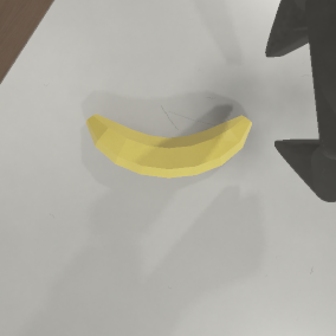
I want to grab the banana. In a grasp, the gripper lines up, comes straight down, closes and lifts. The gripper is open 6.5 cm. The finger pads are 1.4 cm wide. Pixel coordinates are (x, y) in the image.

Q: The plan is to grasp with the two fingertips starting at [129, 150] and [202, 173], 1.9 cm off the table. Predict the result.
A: A finger hits the banana on the way in.
